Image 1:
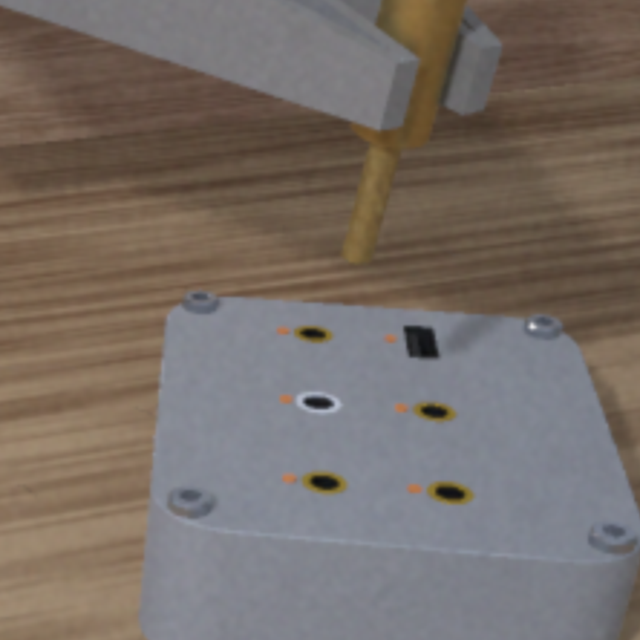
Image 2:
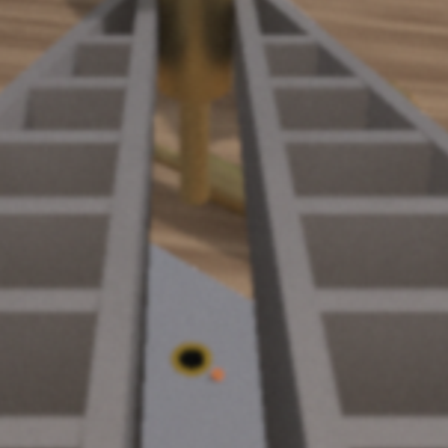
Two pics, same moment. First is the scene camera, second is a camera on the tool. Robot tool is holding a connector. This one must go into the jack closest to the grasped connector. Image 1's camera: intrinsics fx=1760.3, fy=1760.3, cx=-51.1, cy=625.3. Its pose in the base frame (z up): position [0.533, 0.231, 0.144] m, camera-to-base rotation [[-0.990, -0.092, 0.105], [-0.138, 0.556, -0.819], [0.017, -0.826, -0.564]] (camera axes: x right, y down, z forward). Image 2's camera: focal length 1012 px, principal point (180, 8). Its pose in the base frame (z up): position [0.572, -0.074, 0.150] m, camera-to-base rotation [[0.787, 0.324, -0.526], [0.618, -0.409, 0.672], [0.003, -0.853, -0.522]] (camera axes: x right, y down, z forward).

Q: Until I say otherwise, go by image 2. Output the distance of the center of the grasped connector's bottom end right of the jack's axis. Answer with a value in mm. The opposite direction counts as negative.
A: 0.1
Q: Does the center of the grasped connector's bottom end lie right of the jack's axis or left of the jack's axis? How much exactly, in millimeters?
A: right, 0.1 mm
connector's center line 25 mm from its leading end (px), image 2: (195, 34)
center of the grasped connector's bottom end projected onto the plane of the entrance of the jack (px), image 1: (321, 480)
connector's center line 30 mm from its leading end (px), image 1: (414, 36)
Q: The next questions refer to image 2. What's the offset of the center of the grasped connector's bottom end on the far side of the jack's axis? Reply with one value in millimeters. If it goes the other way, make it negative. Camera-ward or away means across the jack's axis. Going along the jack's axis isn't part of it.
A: -0.6
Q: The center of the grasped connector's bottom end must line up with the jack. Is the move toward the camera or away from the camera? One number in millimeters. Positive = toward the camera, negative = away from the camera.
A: -0.6
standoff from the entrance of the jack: 32.9 mm
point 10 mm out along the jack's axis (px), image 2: (192, 313)
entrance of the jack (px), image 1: (324, 482)
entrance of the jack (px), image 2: (191, 359)
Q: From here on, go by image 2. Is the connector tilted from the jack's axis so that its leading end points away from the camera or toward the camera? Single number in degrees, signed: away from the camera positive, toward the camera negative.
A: -7
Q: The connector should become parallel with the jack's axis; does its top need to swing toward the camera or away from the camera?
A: toward
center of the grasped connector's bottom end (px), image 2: (194, 200)
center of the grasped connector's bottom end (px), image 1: (355, 260)
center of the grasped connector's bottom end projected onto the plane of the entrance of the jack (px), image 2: (192, 362)
